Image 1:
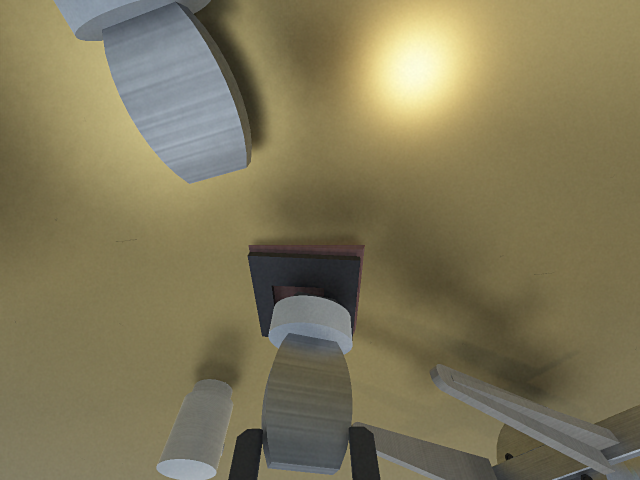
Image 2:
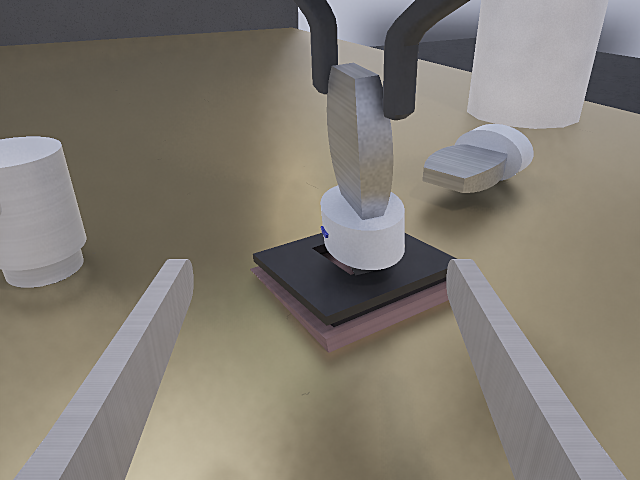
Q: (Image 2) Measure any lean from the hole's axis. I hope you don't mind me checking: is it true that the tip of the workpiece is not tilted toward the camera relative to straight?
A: Yes
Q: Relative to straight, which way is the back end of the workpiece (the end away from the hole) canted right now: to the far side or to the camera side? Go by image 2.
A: Camera side
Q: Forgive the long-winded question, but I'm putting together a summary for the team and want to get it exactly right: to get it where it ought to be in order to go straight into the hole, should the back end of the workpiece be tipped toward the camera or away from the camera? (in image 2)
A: Away
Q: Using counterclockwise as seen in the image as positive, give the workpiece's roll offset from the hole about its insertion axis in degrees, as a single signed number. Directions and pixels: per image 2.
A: -16
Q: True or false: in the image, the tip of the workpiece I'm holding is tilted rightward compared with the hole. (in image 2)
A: True
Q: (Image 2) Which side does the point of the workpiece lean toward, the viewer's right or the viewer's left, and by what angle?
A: The viewer's right, 2°
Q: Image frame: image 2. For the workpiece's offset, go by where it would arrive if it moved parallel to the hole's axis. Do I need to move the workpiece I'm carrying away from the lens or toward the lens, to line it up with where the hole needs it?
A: I need to move it away from the lens.
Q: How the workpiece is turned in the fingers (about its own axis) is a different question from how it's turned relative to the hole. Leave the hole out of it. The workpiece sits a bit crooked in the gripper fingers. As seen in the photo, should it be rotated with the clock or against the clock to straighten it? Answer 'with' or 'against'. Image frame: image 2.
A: against
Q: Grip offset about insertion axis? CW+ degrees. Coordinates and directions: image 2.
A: +16°
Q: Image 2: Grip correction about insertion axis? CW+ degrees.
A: -16°
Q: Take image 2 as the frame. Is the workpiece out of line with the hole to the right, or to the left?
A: right
